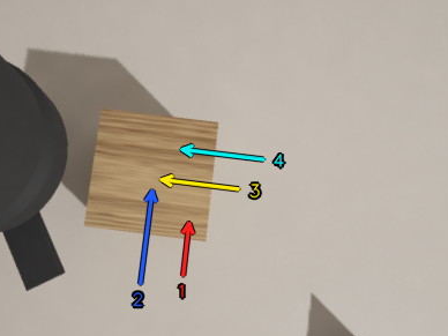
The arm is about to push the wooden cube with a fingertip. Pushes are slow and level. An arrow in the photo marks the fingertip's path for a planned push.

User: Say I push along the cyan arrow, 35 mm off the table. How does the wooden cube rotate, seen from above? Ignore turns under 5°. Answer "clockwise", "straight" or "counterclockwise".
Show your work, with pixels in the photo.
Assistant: The push goes from (263, 159) to (182, 149).
In the photo, it goes mostly left.
The center of mass is at (153, 179).
The push's line passes above the center of mass.
Pushing left, above the center of mass, turns it counterclockwise.
Answer: counterclockwise
